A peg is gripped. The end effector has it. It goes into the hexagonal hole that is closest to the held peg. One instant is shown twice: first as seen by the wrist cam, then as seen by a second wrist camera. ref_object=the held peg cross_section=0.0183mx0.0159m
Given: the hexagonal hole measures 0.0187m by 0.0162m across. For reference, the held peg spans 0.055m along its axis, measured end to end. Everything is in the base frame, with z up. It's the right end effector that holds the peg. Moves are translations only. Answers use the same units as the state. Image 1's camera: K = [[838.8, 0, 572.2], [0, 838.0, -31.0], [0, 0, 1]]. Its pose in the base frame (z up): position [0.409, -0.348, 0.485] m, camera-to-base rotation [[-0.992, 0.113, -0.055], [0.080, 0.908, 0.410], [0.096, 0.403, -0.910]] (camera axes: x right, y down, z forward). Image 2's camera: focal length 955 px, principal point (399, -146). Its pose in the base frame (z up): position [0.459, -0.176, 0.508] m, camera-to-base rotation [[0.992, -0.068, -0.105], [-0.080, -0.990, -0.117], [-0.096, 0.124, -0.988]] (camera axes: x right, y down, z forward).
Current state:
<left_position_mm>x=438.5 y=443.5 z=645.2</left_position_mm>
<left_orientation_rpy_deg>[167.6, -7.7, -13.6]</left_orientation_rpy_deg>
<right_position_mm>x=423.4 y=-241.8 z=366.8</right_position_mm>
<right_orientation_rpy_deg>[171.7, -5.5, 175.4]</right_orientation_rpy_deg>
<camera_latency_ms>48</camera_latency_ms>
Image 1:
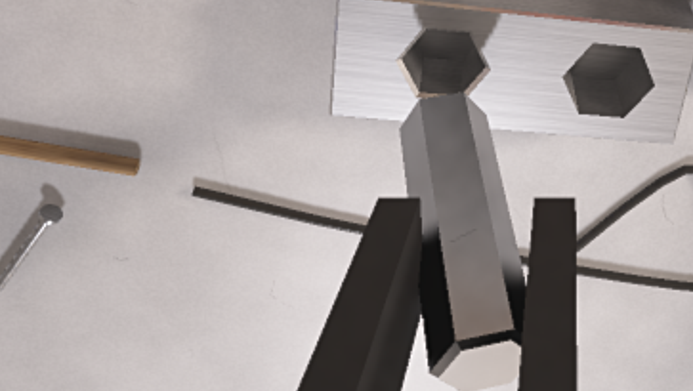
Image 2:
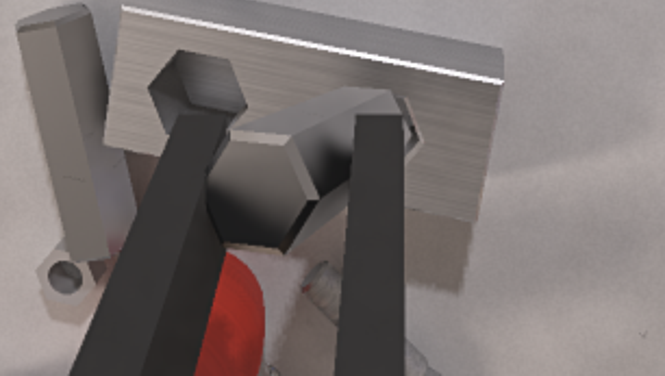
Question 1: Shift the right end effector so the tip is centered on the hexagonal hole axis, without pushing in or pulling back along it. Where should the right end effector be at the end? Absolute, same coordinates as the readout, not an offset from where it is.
x=422.9 y=-247.6 z=366.8

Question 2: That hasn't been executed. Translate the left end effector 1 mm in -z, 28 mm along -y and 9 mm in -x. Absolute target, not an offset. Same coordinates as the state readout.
x=429.5 y=415.5 z=644.2
